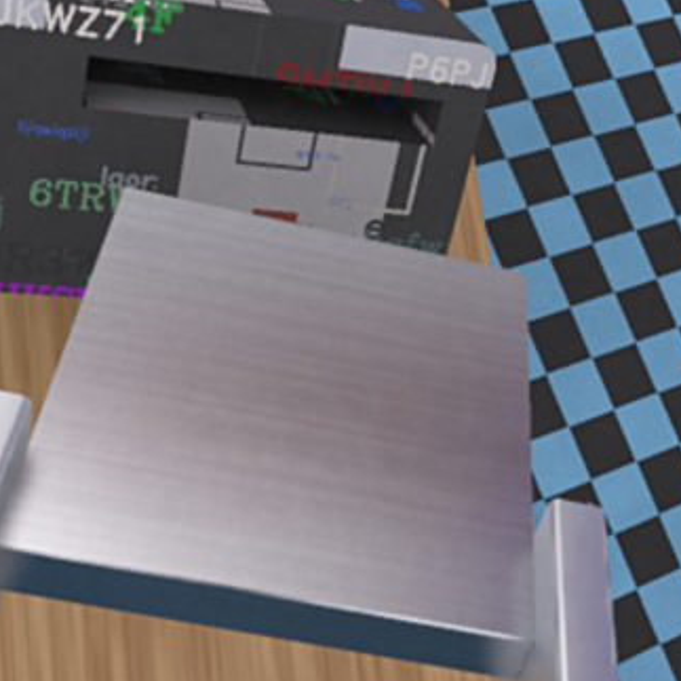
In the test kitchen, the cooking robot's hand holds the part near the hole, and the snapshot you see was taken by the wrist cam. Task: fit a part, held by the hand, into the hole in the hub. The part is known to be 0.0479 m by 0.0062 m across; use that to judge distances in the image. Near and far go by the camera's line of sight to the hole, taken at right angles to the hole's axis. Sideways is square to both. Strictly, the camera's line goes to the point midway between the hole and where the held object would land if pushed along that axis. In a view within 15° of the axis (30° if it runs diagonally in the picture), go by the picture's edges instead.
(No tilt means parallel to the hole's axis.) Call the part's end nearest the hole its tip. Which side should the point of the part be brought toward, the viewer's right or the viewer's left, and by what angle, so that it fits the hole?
The viewer's left, 21°
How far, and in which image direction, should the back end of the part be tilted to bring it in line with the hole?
21° to the right
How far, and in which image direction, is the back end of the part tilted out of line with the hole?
21° to the left
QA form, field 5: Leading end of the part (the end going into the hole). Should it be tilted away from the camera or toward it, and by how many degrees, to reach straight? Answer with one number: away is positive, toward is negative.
2°
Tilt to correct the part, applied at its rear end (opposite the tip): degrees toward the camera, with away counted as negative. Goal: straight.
2°
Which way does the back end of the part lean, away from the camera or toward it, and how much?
Away from the camera, 2 degrees.
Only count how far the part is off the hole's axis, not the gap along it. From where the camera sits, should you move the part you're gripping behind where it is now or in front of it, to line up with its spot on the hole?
In front
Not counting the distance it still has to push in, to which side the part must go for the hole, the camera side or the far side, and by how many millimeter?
To the camera side, 7 mm.
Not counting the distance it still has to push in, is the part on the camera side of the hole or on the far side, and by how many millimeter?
On the far side, 7 mm.
